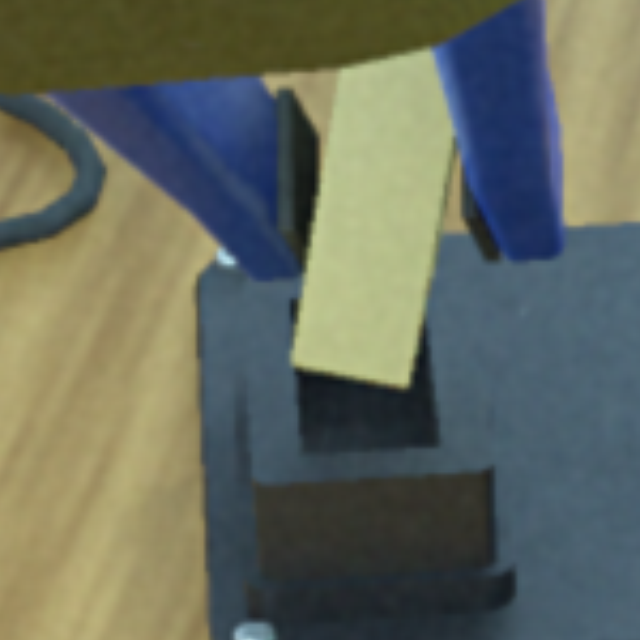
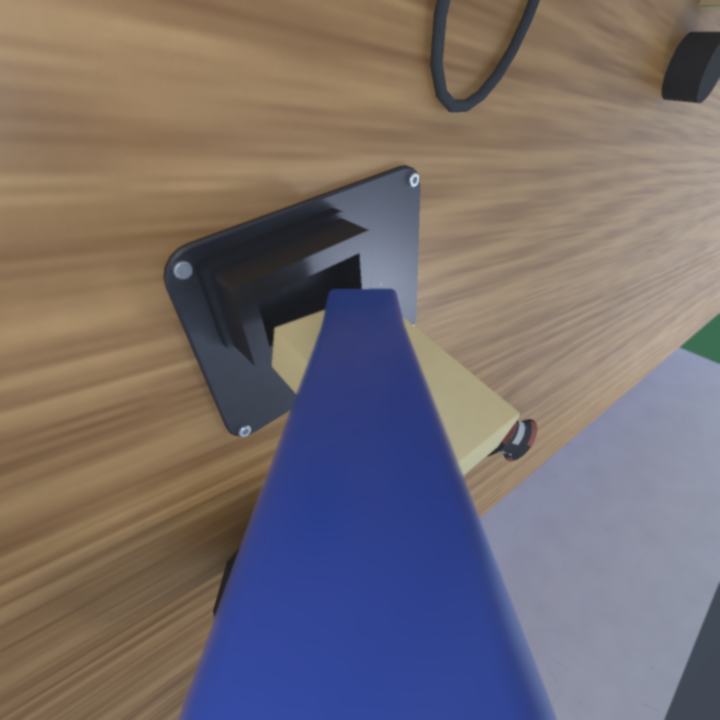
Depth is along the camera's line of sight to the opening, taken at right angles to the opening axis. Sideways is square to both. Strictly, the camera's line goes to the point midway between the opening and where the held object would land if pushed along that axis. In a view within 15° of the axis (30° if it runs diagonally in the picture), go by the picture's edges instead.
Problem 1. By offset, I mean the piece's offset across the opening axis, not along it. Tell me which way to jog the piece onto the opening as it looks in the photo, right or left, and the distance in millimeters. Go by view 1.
Left, 1 millimeter
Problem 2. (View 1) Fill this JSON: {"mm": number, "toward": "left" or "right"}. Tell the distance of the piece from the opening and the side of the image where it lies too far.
{"mm": 1, "toward": "right"}
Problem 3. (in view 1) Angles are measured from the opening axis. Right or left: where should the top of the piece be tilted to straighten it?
left
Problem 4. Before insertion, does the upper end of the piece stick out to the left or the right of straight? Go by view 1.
right
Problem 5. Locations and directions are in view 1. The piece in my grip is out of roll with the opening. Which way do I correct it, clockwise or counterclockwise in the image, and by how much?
Counterclockwise, by 10°.
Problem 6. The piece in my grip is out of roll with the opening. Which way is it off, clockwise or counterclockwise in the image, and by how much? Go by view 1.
Clockwise, by 10°.
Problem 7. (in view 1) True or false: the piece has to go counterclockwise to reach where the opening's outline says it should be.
True.
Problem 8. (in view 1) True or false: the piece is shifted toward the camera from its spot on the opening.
True
